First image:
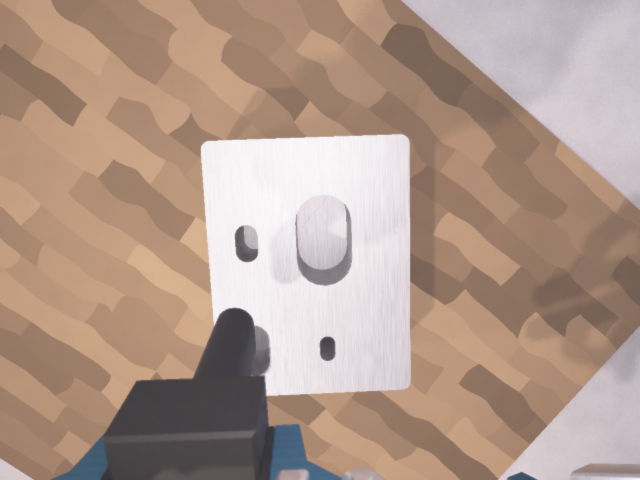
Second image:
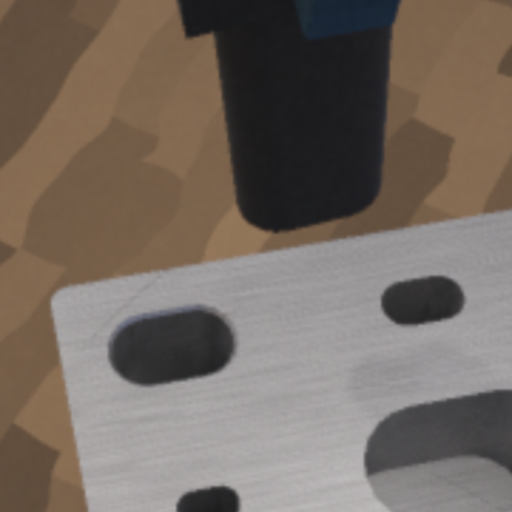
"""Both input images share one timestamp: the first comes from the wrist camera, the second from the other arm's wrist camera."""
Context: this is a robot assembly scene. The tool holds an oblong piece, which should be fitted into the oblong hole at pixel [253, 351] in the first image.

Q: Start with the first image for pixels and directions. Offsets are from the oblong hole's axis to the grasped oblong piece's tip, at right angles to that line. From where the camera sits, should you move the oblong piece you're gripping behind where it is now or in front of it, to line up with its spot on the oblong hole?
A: Behind
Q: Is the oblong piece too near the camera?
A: Yes
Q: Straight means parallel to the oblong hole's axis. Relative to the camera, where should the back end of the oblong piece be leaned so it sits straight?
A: Toward the camera
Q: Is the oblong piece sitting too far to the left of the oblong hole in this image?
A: Yes
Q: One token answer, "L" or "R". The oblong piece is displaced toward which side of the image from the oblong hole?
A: L
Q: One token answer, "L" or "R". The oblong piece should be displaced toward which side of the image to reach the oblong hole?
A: R
